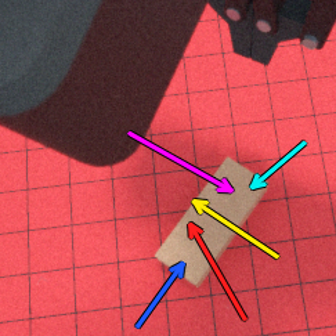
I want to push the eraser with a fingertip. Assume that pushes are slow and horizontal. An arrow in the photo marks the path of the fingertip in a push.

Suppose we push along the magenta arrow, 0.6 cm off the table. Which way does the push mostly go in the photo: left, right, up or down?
right

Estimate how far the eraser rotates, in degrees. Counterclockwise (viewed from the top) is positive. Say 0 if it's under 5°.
-34
